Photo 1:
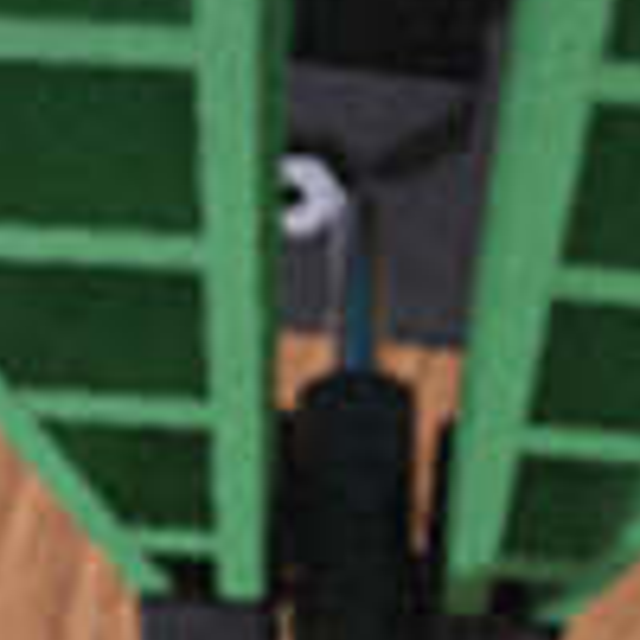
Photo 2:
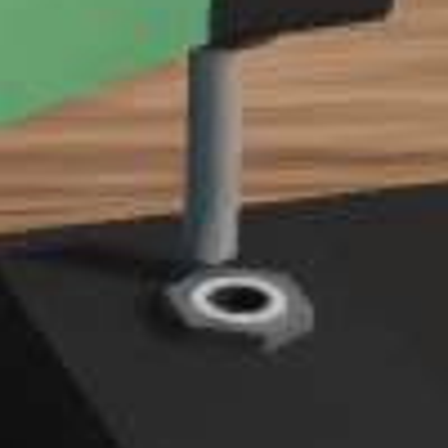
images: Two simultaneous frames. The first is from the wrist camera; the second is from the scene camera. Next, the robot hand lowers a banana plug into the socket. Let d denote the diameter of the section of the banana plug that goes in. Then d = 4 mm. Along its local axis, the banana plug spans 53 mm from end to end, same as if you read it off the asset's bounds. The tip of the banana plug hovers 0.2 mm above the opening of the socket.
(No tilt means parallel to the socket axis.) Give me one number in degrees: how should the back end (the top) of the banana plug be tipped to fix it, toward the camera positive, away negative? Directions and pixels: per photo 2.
+3°

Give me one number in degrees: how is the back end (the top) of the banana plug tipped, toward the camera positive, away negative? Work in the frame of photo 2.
-3°

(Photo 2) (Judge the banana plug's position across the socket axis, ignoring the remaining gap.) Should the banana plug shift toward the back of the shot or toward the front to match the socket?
Toward the front

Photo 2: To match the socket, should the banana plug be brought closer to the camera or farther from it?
Closer
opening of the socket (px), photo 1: x=277, y=194
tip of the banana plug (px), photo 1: x=358, y=207
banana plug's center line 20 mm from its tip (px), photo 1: x=356, y=423
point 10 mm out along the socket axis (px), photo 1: x=266, y=299
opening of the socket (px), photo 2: x=239, y=299
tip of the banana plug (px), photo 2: x=209, y=257
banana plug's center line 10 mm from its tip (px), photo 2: x=213, y=130
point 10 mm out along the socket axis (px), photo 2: x=247, y=175
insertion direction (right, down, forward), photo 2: [-0.02, 0.87, 0.49]
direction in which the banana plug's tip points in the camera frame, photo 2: [0.01, 0.90, 0.44]
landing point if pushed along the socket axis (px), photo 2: x=209, y=260
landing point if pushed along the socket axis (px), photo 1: x=359, y=204
